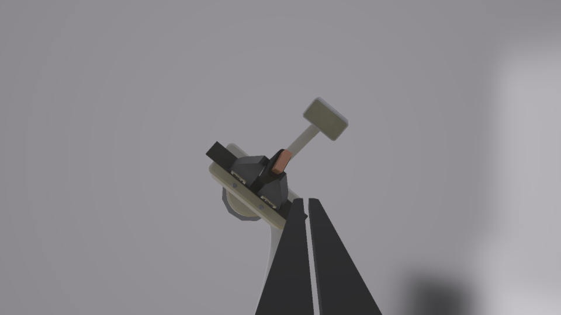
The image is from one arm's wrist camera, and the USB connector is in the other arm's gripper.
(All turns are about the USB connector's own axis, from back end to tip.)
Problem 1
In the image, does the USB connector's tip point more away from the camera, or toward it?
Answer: Toward
